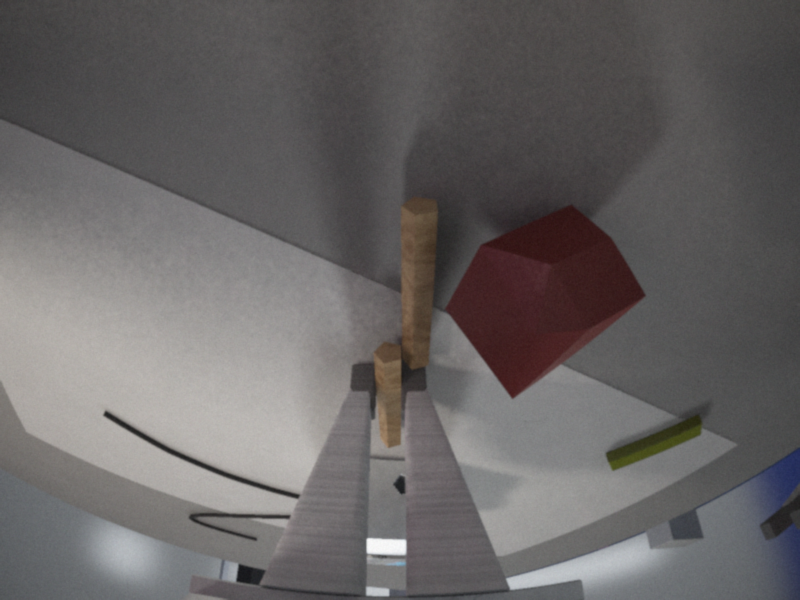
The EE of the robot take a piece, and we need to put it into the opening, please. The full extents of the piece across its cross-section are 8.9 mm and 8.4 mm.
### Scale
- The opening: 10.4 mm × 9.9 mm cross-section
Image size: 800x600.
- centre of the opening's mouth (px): [404, 484]
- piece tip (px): [391, 438]
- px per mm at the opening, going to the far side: 1.9
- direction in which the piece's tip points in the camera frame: [0.00, 0.73, 0.68]
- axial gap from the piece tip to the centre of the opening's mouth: 32.7 mm
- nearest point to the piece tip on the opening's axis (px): [417, 455]
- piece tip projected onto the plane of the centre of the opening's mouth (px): [382, 469]
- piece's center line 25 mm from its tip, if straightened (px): [401, 407]
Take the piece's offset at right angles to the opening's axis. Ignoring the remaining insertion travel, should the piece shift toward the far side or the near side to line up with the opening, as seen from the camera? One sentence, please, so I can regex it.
It should shift toward the near side.
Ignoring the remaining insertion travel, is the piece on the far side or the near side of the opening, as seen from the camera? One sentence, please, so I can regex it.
It is on the far side.
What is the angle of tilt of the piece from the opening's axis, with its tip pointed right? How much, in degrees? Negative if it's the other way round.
9
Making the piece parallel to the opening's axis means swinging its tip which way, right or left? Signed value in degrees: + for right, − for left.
-9
